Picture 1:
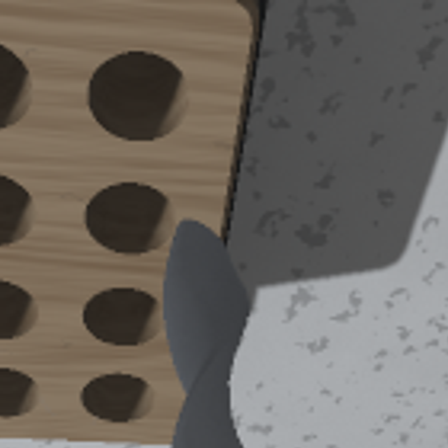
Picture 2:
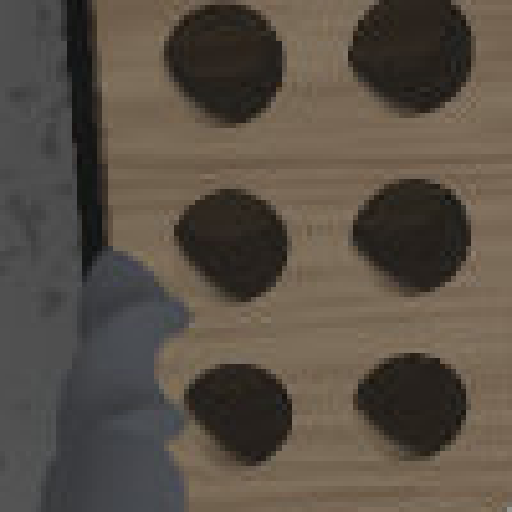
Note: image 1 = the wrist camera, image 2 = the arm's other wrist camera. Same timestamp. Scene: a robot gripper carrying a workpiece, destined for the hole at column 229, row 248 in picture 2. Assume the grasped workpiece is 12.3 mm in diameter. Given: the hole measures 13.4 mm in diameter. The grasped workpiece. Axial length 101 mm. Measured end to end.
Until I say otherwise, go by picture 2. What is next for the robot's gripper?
Move the workpiece 10.1 mm right and 3.4 mm towards the camera. Then push it straight in.

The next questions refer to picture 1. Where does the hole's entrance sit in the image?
(130, 219)

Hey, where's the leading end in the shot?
(204, 248)

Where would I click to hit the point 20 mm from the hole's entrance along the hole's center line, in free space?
(131, 330)

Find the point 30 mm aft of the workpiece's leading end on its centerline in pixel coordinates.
(210, 423)

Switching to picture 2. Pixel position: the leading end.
(137, 292)

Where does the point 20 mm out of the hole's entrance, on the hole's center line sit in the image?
(231, 302)

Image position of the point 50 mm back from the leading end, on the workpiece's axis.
(117, 465)

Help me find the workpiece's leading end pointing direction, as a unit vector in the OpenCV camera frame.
[0.06, -0.45, 0.89]

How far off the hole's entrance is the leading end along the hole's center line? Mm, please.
6.9 mm

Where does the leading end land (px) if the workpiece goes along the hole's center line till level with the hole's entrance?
(139, 274)

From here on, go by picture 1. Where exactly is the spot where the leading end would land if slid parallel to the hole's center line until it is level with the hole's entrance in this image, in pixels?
(203, 211)
